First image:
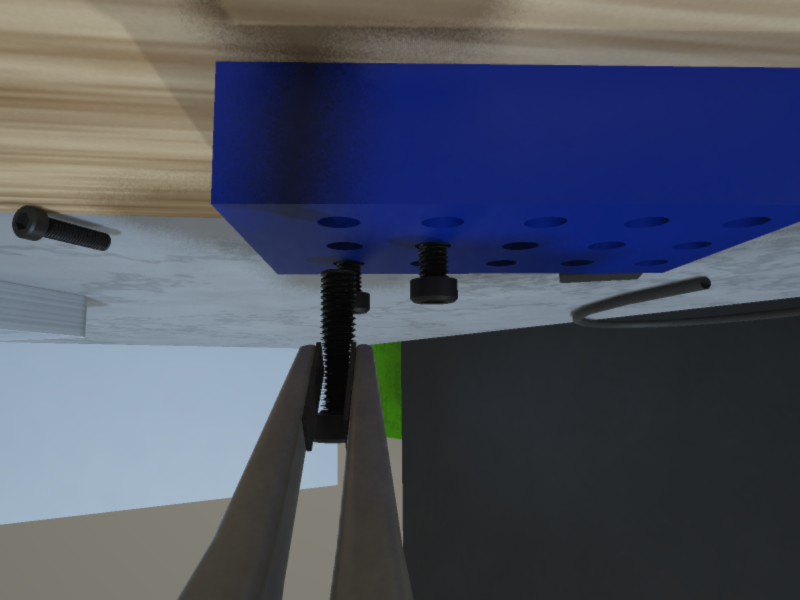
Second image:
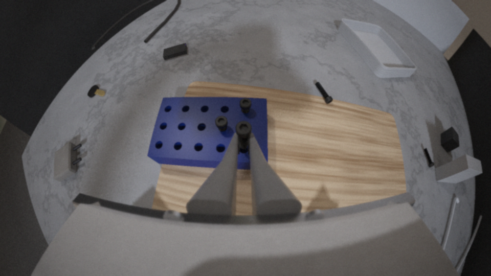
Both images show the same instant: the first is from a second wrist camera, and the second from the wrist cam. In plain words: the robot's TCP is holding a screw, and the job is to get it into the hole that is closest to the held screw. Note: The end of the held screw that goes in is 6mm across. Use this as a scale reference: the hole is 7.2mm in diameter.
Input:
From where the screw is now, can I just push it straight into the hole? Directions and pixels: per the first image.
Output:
Yes. It's lined up and straight, so push it straight in.
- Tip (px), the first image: (338, 271)
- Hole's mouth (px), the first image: (338, 222)
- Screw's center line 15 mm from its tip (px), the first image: (338, 363)
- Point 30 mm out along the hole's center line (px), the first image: (338, 405)
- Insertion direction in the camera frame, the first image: [-0.01, -0.99, 0.14]
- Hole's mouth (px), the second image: (243, 149)
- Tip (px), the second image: (243, 145)
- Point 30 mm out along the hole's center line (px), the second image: (243, 131)
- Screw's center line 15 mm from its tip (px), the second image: (243, 136)
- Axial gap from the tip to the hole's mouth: 8.4 mm
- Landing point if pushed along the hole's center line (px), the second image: (243, 149)
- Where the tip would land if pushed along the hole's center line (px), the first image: (338, 222)
